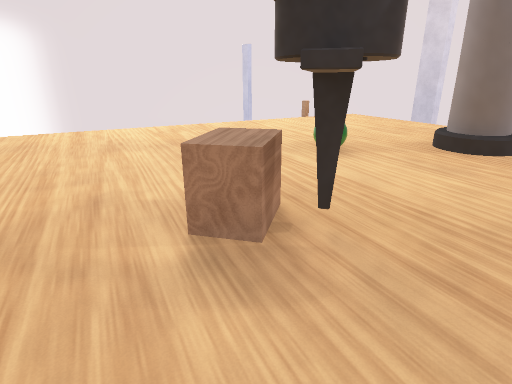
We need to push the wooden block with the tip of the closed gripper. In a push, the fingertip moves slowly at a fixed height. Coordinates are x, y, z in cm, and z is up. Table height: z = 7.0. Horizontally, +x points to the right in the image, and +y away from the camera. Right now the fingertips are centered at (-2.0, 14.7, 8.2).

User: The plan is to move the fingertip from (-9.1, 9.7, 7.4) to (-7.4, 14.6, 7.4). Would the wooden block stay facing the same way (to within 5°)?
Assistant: Yes.
